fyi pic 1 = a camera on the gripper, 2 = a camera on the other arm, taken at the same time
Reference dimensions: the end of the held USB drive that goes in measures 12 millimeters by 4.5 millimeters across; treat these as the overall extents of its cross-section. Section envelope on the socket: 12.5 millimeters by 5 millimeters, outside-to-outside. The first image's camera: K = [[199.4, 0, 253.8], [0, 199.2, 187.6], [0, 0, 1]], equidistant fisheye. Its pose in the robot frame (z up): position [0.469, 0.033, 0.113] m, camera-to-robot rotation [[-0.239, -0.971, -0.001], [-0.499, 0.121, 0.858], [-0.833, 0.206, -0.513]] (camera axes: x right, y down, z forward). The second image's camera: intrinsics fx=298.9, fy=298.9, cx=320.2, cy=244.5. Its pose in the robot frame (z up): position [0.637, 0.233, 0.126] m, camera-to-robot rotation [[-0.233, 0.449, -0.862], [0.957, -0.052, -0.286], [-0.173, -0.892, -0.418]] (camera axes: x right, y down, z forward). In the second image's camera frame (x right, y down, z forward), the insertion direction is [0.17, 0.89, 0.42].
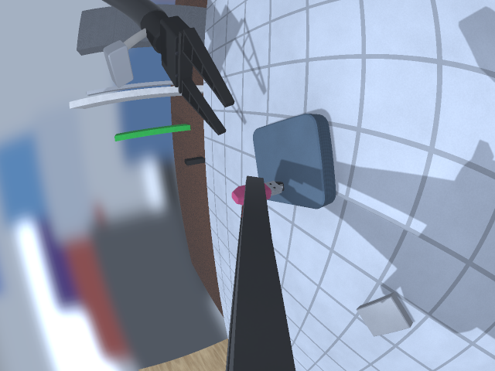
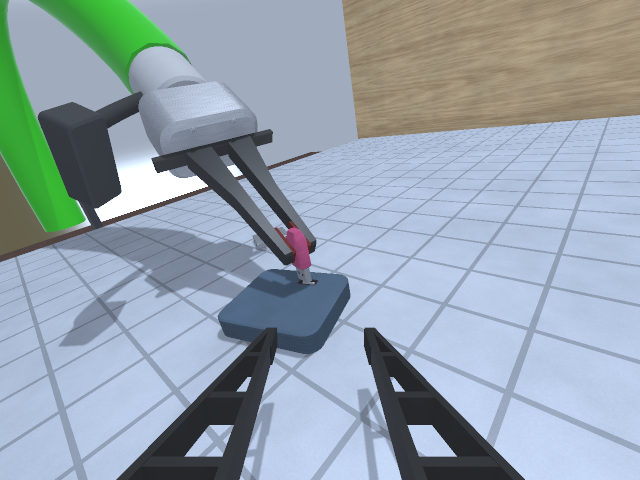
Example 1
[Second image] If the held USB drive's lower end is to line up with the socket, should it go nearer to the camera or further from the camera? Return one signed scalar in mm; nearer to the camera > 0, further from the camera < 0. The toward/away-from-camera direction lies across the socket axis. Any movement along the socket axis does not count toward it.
1.1

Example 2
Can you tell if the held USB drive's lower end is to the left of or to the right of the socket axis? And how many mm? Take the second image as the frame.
left, 1.5 mm

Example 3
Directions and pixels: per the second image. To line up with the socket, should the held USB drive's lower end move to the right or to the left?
right

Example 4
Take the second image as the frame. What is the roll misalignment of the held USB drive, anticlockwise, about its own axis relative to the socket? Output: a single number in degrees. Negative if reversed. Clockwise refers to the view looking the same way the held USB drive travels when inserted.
-30

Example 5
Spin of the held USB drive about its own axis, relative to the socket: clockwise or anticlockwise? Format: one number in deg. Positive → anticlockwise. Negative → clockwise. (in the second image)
-30
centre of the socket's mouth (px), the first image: [278, 186]
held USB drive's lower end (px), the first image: [277, 186]
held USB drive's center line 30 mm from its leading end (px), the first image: [245, 195]
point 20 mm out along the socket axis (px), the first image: [257, 191]
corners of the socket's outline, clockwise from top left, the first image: [272, 182], [282, 183], [283, 189], [273, 188]
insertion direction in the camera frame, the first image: [0.83, -0.21, 0.51]
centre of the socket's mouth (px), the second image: [307, 281]
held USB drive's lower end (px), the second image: [305, 279]
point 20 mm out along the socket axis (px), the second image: [302, 257]
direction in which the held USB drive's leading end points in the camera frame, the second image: [0.17, 0.89, 0.42]
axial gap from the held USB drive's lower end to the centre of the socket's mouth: 2.0 mm
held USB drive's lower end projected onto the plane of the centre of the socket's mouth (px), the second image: [305, 281]
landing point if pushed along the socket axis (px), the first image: [279, 186]
